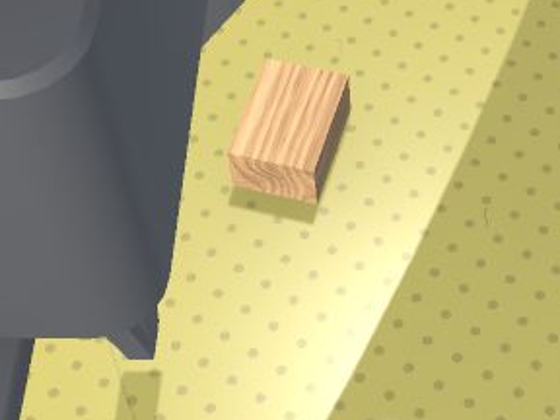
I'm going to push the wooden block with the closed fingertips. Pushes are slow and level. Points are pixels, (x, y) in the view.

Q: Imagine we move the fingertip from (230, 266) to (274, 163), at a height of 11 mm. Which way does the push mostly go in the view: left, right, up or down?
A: up

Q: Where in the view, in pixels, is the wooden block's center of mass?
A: (291, 130)

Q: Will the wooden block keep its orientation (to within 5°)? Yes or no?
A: Yes
